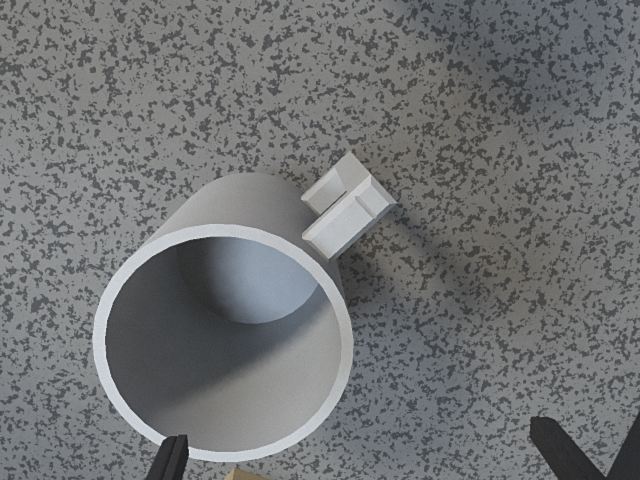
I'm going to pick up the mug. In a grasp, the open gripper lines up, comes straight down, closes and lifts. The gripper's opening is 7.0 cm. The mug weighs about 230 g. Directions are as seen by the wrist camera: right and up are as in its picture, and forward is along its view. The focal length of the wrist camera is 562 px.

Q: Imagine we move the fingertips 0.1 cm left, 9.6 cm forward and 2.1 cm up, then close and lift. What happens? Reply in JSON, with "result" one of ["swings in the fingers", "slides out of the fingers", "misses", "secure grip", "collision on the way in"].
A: {"result": "secure grip"}
